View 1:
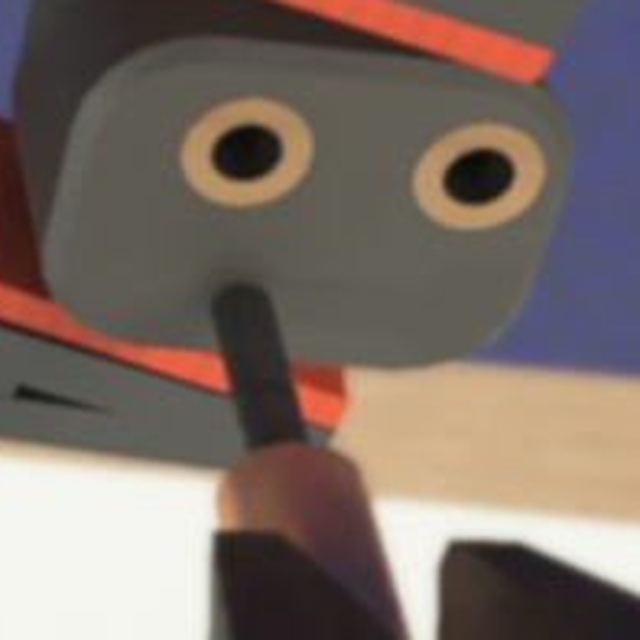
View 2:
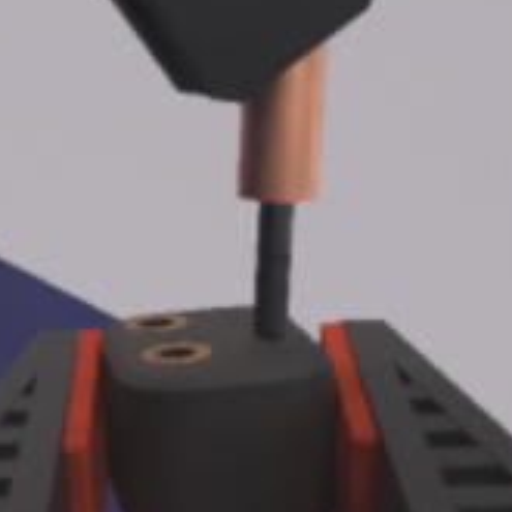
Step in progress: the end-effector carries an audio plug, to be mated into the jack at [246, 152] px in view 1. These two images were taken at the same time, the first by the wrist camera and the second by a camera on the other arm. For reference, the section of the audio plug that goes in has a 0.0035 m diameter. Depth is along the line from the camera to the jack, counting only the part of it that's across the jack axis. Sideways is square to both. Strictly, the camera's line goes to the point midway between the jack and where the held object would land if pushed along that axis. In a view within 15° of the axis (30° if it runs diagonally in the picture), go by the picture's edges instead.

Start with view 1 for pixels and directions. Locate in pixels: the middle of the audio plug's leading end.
x=239, y=299
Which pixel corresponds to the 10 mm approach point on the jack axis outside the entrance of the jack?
x=287, y=270
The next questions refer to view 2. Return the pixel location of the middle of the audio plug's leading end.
x=269, y=336
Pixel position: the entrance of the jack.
x=176, y=353
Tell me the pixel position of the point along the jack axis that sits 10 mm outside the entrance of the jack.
x=171, y=253
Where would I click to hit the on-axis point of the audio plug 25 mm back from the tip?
x=283, y=81
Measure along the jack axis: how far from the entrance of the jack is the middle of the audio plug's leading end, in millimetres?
0.3 mm
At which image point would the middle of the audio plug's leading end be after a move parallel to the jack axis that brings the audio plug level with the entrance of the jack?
x=269, y=339
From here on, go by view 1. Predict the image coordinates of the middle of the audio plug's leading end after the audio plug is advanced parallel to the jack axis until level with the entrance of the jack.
x=238, y=296
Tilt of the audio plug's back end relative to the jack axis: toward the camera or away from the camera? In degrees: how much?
away, 5°
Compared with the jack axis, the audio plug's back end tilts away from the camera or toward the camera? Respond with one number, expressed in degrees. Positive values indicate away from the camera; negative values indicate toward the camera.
5
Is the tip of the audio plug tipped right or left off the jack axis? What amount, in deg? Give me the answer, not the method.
right, 2°
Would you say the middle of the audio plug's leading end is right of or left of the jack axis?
left
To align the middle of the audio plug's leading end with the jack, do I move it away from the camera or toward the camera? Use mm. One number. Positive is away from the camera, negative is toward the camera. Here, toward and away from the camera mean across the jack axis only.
-9.5
